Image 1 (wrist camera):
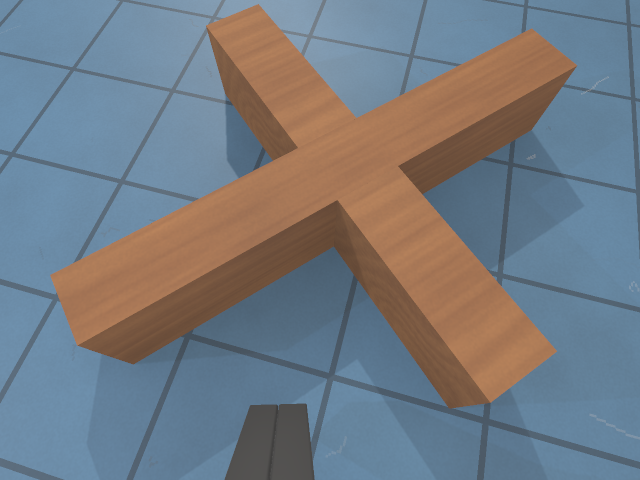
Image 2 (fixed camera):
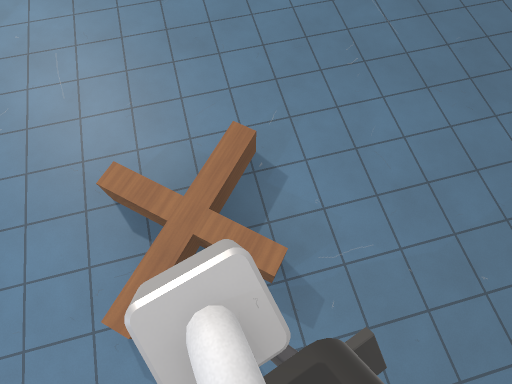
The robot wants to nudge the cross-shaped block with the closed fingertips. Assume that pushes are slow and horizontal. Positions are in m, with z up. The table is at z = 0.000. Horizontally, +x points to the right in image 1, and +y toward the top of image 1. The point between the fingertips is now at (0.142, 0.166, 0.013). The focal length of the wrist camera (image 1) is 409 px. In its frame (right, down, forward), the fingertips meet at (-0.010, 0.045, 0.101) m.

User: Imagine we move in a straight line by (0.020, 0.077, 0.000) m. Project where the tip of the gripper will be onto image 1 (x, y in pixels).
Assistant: (350, 164)

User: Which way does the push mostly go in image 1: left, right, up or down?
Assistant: up

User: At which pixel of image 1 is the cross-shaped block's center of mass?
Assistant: (344, 186)

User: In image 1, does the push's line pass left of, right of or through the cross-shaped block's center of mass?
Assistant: Through it

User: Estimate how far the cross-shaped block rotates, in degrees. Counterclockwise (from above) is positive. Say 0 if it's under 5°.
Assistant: 0
